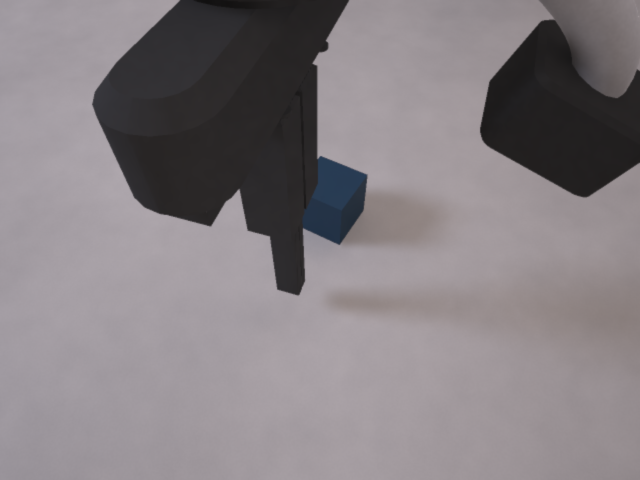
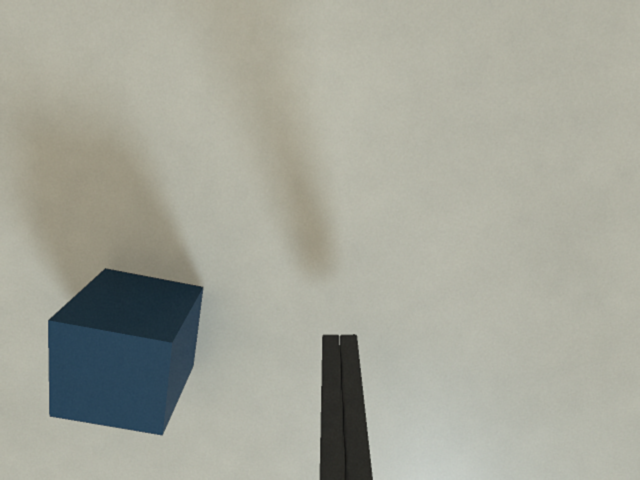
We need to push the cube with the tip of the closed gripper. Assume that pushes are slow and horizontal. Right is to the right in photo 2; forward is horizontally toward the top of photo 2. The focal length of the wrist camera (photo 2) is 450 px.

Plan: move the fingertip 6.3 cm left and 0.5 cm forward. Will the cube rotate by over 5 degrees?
Yes

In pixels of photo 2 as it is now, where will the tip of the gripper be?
[119, 334]

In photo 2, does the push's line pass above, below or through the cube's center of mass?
Above it
